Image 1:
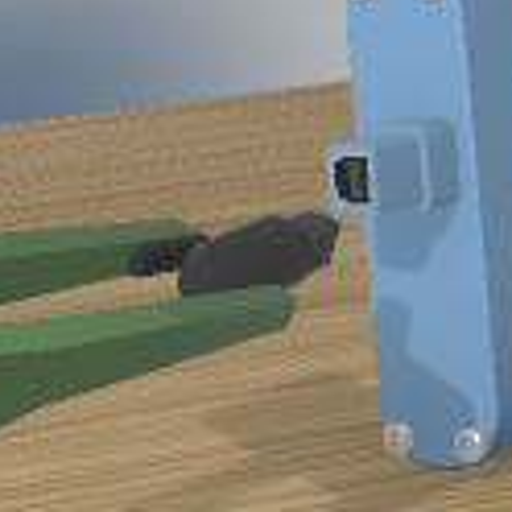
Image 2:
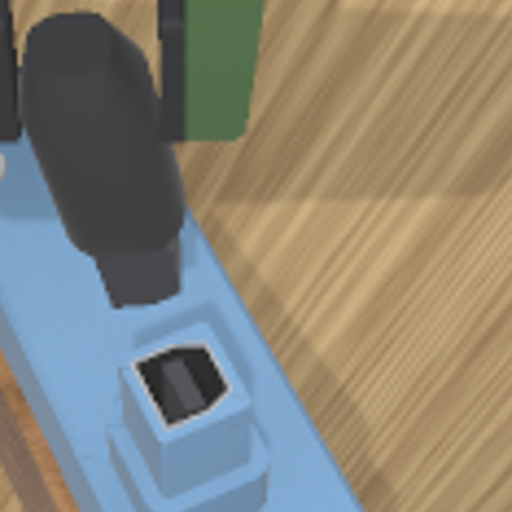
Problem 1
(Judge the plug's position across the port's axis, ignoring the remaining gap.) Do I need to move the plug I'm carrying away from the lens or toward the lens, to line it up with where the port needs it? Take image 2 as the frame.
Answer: I need to move it toward the lens.

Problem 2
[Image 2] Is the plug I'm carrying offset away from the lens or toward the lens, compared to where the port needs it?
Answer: It's offset away from the lens.

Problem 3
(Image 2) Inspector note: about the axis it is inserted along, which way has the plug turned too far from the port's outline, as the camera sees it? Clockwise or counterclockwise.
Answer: clockwise

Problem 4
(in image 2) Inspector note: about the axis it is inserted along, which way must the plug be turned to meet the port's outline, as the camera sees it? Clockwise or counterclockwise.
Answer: counterclockwise

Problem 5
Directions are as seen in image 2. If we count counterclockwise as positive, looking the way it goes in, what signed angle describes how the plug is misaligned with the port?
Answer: -25°

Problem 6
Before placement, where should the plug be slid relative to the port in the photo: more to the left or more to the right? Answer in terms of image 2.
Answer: It should be slid more to the right.

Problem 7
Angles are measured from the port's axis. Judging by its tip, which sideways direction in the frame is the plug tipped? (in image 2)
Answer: Right
